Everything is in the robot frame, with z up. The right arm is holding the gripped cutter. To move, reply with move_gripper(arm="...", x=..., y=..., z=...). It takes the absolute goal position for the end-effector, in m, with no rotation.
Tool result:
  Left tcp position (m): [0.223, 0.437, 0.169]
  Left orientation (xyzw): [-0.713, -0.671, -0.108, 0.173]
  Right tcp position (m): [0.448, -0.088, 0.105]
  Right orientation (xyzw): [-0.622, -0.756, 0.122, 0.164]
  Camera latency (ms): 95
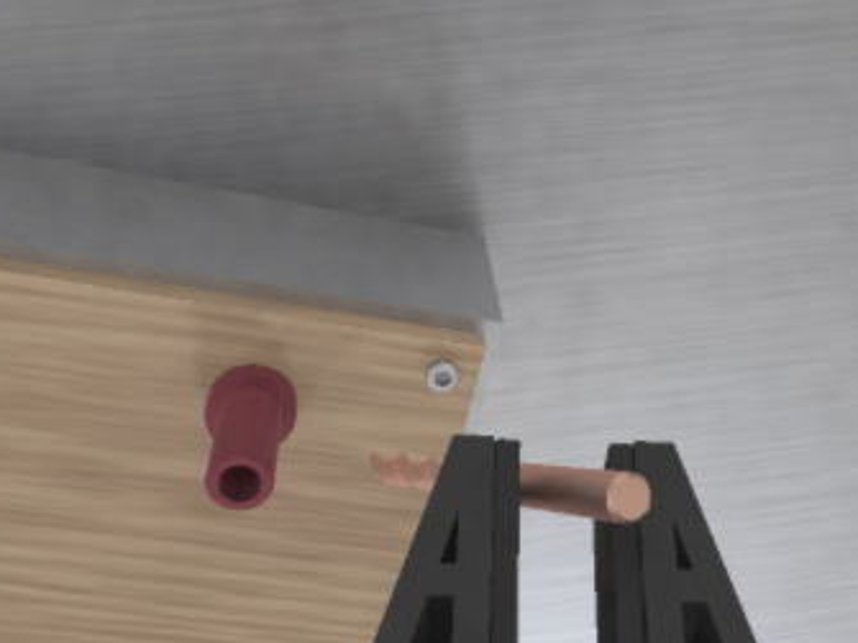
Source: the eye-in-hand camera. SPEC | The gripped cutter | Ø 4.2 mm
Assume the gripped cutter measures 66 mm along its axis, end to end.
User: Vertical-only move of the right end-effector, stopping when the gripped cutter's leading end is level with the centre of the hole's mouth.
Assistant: move_gripper(arm="right", x=0.448, y=-0.088, z=0.098)
